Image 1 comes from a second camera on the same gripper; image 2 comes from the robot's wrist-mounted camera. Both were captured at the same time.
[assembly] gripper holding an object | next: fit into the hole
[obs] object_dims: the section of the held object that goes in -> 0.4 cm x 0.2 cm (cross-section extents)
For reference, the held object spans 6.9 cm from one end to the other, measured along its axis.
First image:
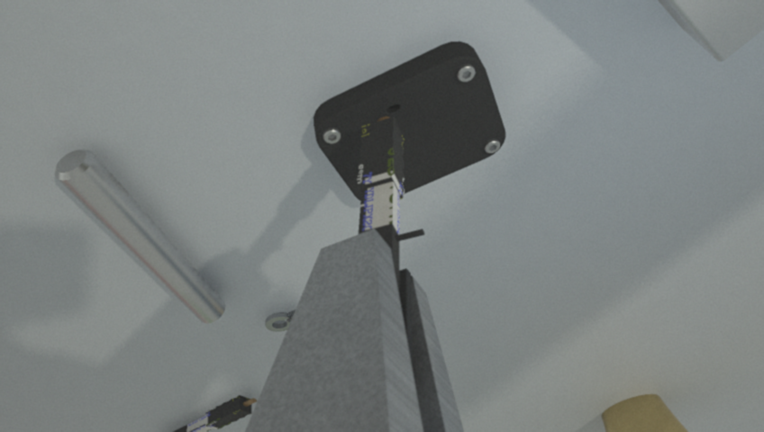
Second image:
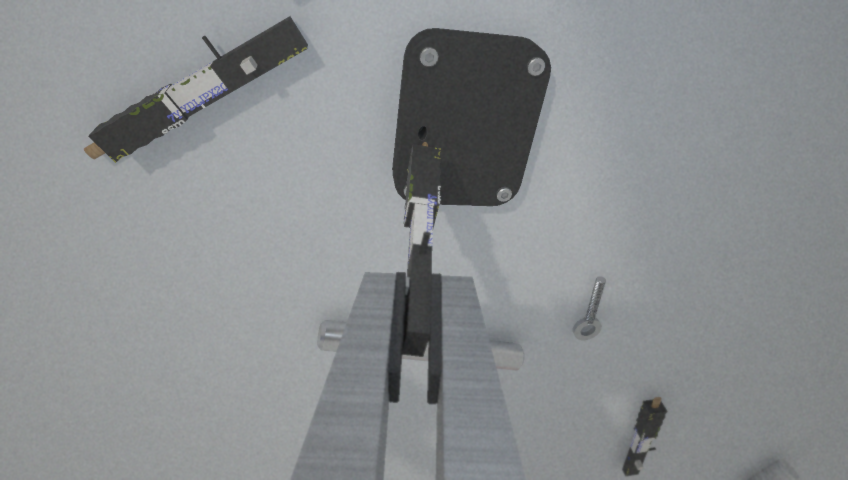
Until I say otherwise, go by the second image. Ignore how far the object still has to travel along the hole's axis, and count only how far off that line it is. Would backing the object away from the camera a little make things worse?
Yes
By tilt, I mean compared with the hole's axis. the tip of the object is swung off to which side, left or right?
right
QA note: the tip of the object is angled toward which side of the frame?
Right
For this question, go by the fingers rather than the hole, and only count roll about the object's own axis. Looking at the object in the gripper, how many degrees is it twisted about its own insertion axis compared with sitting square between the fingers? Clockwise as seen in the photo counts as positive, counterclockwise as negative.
8°
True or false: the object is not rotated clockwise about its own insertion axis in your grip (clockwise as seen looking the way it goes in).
False
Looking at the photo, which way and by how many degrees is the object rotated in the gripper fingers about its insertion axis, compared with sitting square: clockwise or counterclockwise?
clockwise, 8°
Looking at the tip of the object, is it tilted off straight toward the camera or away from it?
Toward
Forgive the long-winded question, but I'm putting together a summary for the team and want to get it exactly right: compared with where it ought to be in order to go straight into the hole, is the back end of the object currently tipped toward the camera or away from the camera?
Away
